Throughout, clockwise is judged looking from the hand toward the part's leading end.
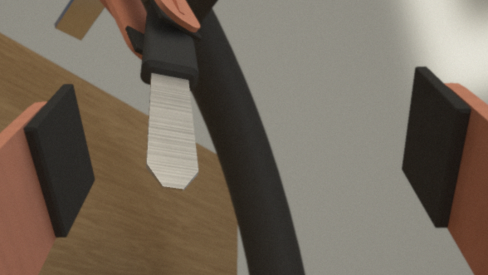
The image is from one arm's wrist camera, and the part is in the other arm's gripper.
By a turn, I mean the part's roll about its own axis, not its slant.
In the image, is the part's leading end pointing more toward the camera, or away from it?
toward
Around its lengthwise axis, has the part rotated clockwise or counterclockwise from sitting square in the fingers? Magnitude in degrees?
25° clockwise
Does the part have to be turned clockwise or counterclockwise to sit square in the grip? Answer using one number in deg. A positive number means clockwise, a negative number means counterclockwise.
-25
